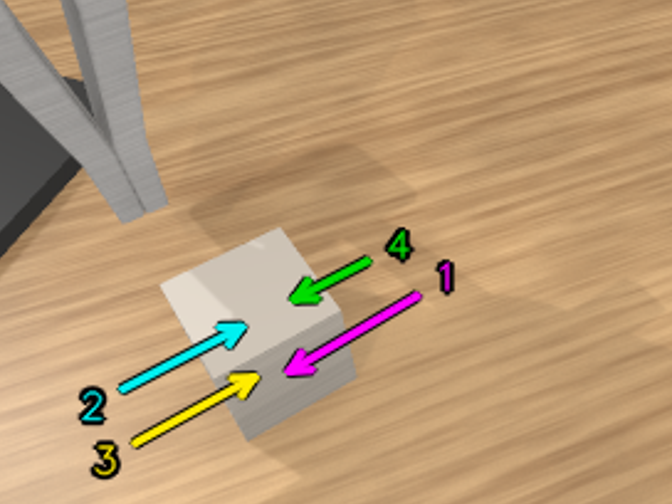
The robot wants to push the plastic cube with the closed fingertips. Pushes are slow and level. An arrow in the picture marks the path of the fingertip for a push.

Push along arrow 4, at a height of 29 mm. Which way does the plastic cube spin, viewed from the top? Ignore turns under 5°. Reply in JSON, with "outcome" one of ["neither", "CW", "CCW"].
{"outcome": "neither"}

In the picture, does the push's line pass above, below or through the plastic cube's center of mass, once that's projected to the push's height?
Through it

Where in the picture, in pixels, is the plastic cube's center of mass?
(263, 333)

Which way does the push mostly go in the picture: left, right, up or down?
left

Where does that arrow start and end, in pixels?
From (367, 261) to (294, 298)
